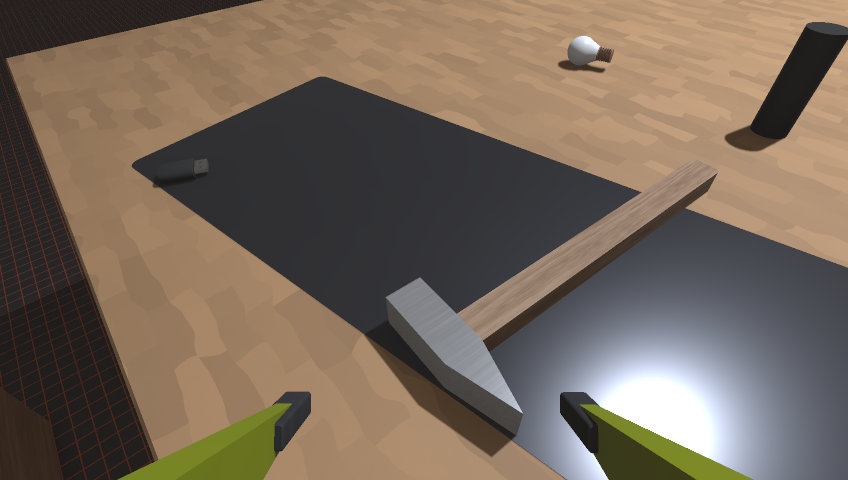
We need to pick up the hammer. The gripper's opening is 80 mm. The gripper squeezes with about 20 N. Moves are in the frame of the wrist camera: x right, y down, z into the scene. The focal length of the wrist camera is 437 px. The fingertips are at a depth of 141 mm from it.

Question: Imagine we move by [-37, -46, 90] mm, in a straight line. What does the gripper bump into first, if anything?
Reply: Nothing

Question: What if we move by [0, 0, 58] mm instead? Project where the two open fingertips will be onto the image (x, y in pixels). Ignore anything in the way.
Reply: [344, 354] and [519, 354]

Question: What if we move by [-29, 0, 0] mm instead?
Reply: [223, 402] and [470, 403]

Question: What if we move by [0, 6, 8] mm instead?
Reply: [317, 410] and [552, 411]

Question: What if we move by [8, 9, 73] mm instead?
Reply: [365, 366] and [529, 366]

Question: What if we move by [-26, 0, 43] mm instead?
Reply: [274, 365] and [464, 365]

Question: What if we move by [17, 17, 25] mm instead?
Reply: [372, 421] and [583, 422]

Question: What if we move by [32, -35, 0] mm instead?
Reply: [409, 296] and [659, 295]
